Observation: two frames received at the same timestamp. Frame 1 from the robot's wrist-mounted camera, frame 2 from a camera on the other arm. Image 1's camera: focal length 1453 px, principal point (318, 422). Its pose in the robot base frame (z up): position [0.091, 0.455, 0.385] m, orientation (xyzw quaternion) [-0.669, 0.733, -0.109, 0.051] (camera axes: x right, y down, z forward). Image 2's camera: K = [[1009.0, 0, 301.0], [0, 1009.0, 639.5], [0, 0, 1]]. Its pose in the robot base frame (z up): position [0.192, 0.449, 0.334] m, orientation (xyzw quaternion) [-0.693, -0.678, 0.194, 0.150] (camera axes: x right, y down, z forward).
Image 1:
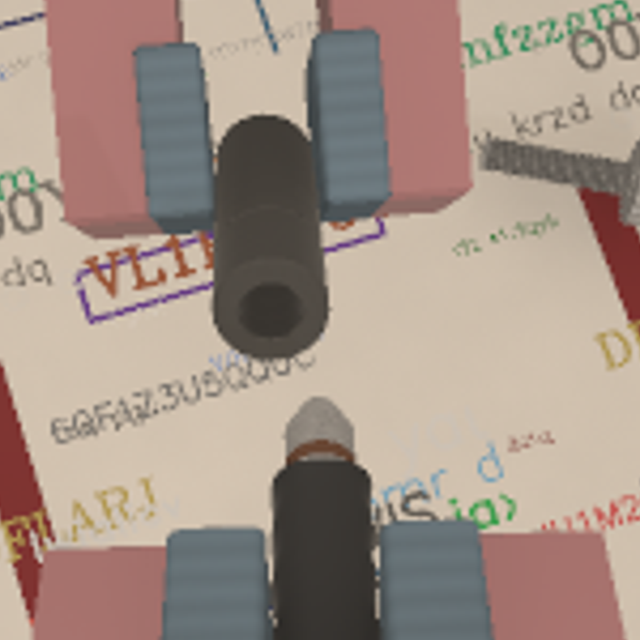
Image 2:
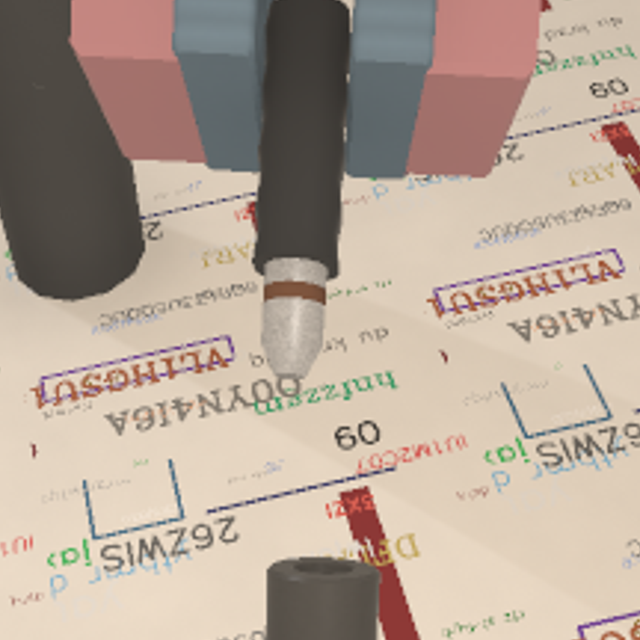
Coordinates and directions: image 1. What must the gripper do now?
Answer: Swing the held piece's rear end 12 deg closer to the camera, pivoting on its tip. Move the held piece 0.40 cm left. Then push it straight in.
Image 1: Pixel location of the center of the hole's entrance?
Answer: (270, 312)
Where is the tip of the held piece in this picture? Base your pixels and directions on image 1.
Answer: (318, 409)
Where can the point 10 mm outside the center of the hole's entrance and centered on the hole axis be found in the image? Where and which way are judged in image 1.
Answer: (273, 362)
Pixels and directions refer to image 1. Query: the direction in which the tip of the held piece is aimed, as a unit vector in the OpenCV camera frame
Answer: [-0.02, -0.71, 0.71]
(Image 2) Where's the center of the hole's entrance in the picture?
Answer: (323, 567)
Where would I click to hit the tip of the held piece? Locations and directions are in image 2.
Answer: (290, 376)
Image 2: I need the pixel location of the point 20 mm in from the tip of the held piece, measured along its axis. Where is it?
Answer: (301, 171)
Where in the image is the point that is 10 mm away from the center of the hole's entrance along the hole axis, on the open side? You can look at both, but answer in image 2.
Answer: (326, 472)
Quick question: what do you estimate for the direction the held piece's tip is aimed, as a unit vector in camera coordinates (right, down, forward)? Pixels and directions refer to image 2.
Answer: [-0.06, 1.00, 0.07]
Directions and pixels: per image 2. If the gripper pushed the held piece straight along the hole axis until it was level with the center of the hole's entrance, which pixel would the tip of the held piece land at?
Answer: (286, 567)
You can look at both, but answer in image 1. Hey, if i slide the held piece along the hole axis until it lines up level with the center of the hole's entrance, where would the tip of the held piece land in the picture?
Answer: (309, 305)
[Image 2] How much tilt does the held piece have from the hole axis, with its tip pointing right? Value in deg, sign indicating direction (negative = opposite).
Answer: -2
